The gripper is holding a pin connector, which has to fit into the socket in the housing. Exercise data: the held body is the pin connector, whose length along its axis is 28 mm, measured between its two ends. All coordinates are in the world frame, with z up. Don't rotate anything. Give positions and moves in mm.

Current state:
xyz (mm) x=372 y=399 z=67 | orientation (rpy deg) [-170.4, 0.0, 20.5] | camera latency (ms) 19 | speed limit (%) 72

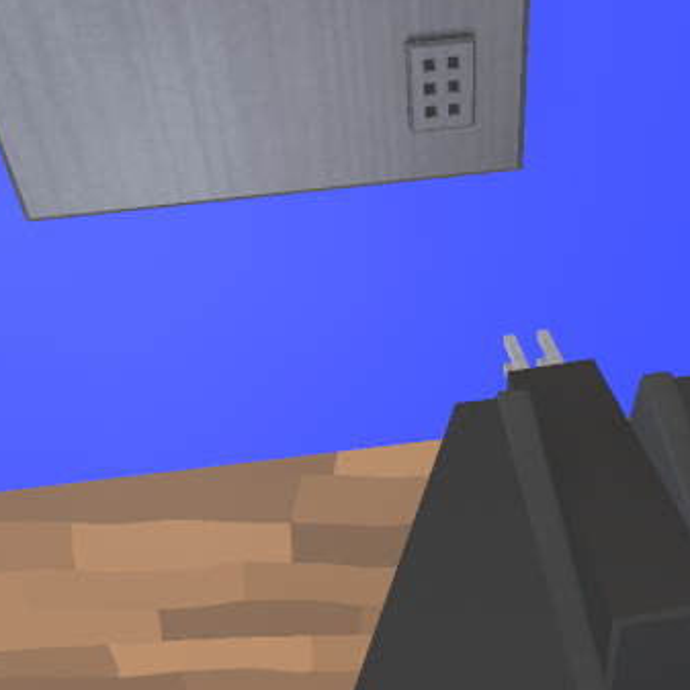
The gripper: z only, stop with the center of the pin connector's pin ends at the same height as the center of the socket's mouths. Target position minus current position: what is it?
x=0 y=0 z=-42

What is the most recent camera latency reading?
19 ms
